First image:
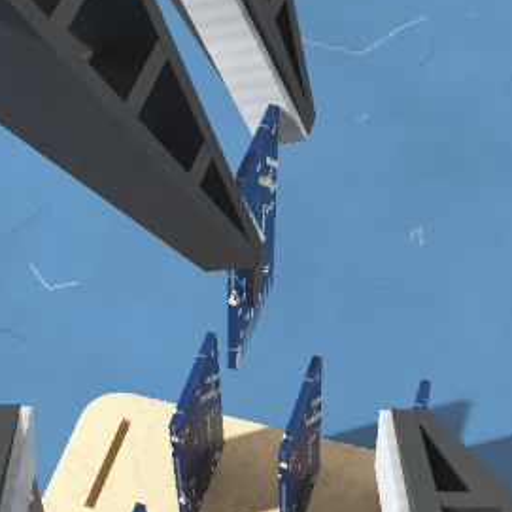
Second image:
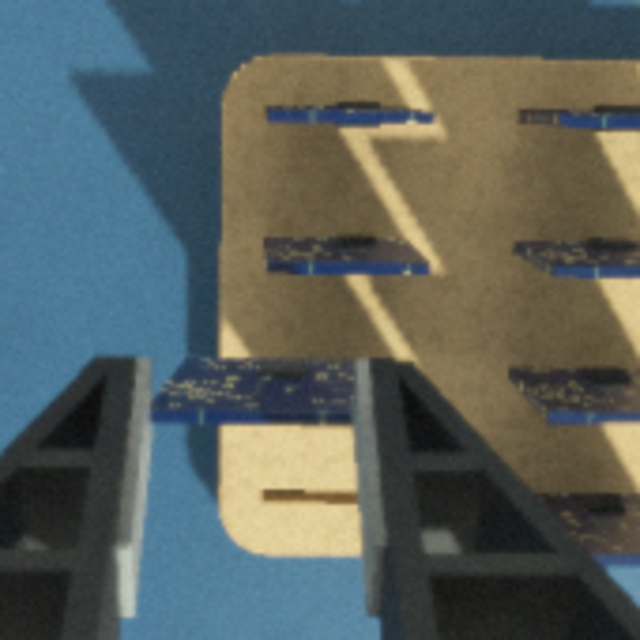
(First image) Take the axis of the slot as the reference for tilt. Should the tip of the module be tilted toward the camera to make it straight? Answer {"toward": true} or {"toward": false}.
{"toward": false}
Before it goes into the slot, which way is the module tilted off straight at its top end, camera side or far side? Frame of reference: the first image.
Far side
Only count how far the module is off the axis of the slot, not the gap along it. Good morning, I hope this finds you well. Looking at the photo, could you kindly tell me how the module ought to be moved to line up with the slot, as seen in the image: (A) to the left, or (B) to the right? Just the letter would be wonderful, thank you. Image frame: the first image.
A
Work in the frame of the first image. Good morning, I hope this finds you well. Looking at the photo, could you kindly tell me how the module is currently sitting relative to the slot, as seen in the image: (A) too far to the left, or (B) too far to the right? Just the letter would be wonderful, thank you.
B
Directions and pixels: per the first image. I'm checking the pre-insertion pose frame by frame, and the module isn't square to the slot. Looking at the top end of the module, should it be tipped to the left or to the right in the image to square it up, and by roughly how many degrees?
To the left, about 3°
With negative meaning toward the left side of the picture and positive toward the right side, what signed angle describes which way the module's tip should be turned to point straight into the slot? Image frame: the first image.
+3°
